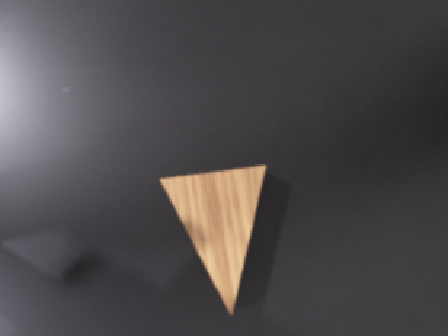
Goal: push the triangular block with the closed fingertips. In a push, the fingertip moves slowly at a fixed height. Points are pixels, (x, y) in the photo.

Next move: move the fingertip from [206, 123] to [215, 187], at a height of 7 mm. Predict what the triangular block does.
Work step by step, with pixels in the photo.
In the photo, it goes mostly down.
The center of mass is at [220, 220].
The push's line passes through the center of mass.
Pushing down, through the center of mass, slides it with almost no turn.
Answer: It slides along with almost no turn.
